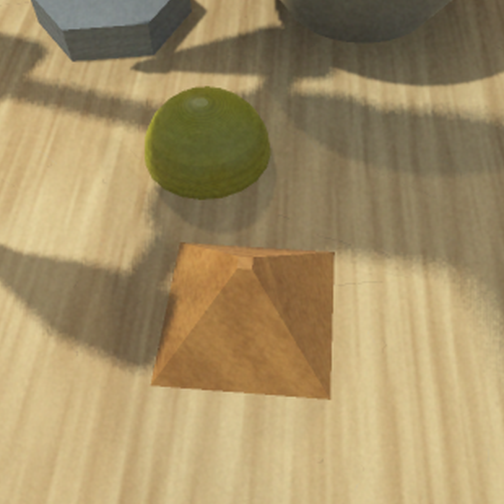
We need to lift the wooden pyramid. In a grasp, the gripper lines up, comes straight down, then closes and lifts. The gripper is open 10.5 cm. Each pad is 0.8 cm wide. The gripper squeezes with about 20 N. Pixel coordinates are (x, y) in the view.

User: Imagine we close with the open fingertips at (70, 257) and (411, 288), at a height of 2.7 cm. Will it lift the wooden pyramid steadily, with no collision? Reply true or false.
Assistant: false
